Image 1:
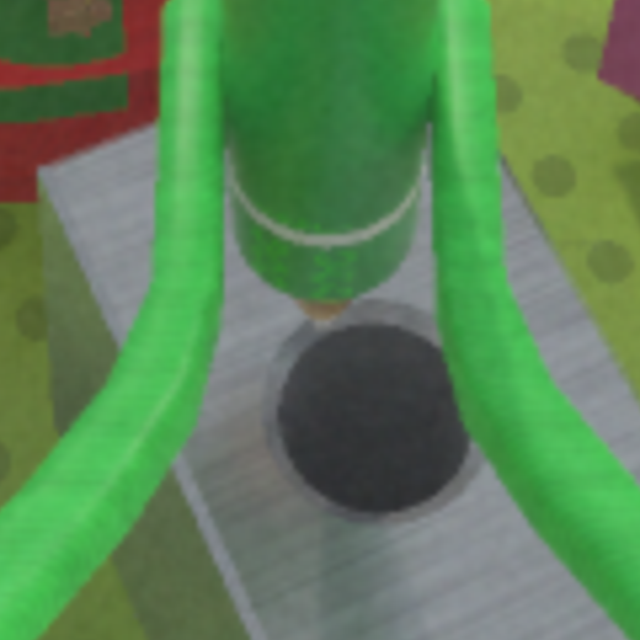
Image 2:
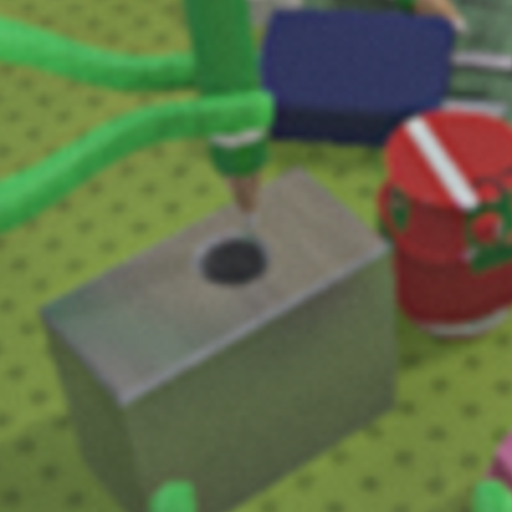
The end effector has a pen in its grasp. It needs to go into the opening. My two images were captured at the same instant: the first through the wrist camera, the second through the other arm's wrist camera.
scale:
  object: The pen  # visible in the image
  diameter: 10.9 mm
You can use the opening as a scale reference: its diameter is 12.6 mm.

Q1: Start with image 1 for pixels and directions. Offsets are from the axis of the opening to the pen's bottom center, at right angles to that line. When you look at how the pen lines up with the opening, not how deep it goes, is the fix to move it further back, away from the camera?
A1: No
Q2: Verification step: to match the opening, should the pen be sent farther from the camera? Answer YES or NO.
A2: NO
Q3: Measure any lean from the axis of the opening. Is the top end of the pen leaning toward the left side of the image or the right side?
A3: Left side
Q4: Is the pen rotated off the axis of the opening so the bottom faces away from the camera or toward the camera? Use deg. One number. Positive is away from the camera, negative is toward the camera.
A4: 1
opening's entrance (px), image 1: (377, 409)
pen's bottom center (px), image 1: (321, 320)
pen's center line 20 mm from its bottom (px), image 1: (325, 187)
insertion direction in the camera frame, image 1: [-0.07, 0.59, 0.81]
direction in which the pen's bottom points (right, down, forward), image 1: [-0.01, 0.58, 0.82]
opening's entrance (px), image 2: (232, 258)
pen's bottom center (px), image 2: (251, 226)
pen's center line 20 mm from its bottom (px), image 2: (238, 143)
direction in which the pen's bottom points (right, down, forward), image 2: [0.08, 0.70, 0.71]
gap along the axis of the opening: 3.5 mm
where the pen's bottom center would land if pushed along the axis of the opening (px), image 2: (253, 240)
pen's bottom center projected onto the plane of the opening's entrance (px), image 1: (317, 341)
